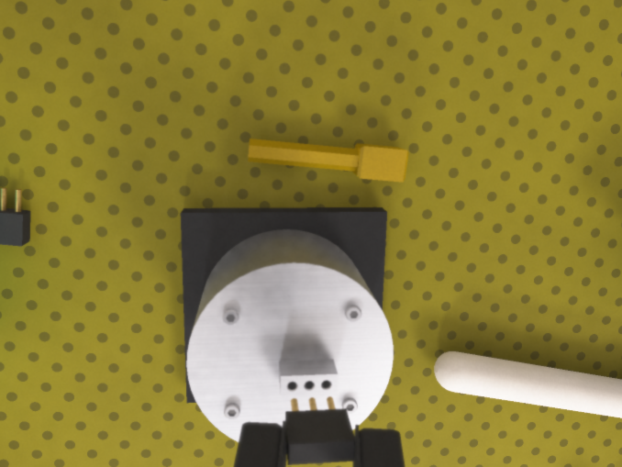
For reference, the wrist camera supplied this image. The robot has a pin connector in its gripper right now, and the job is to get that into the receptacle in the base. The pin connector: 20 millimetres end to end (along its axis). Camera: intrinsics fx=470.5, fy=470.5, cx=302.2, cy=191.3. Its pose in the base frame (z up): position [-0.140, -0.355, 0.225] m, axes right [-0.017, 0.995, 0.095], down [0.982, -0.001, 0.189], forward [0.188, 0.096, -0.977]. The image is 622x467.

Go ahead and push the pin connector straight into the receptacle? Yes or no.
Yes. It's lined up and straight, so slide it straight in.

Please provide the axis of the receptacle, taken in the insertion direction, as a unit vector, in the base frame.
[0.00, 0.00, -1.00]

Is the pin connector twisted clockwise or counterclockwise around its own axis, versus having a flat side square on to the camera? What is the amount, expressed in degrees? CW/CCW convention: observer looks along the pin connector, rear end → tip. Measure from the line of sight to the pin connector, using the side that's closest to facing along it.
Clockwise, 11 degrees

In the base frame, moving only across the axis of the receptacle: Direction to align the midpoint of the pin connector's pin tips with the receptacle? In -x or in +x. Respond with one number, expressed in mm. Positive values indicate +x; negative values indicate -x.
0.0

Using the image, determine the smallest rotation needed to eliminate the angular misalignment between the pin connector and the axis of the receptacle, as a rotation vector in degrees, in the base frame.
[0, 0, 0]

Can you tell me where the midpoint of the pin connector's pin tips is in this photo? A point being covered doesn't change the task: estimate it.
[312, 400]

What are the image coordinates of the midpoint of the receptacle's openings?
[309, 385]

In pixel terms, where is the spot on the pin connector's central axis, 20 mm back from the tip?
[321, 451]

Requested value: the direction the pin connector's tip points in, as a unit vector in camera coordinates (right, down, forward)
[-0.10, -0.19, 0.98]

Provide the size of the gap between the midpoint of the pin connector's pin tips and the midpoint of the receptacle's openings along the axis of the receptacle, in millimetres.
7.0 mm

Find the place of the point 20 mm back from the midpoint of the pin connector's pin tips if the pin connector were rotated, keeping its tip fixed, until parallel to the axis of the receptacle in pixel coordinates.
[321, 452]

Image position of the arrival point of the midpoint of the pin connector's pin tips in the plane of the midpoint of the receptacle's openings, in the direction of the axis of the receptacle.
[309, 385]
